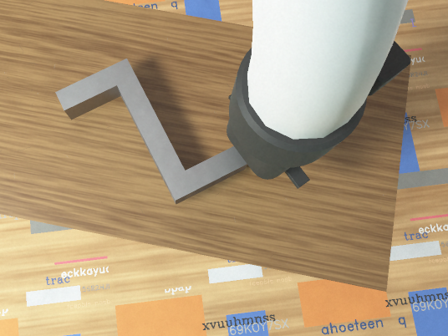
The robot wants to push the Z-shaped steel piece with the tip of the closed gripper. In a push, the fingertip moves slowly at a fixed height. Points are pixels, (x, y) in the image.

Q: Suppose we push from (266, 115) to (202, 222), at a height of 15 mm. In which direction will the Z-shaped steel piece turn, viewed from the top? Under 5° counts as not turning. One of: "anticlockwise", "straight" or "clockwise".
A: clockwise

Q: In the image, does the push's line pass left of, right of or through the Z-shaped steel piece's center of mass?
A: Right of it

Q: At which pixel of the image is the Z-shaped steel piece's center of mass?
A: (151, 131)
